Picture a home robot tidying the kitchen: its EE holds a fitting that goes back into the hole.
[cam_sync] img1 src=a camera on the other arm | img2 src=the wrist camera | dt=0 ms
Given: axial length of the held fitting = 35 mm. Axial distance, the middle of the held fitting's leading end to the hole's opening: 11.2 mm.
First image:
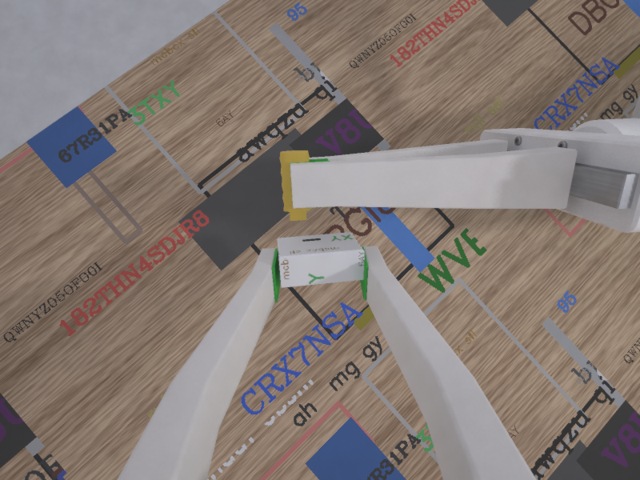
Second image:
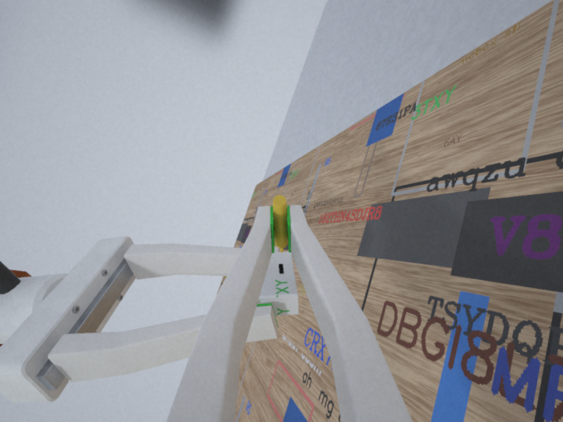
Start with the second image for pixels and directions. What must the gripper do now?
Move the fitting 1 mm left and 6 mm towards the camera. Then push it straight in.
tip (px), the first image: [298, 220]
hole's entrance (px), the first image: [311, 239]
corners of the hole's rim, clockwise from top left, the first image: [302, 239], [320, 238], [321, 240], [302, 241]
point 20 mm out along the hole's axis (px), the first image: [309, 203]
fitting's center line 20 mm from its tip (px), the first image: [296, 181]
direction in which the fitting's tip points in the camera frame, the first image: [0.04, 0.94, 0.34]
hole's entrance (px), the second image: [281, 268]
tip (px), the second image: [281, 248]
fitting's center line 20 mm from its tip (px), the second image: [280, 221]
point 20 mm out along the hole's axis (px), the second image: [280, 243]
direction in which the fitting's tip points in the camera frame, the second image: [0.03, 0.86, 0.51]
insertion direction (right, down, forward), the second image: [0.03, 0.86, 0.51]
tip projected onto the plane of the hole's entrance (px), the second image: [281, 262]
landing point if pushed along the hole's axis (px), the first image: [299, 240]
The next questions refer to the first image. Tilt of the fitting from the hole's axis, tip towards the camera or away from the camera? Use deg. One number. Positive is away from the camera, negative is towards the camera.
0
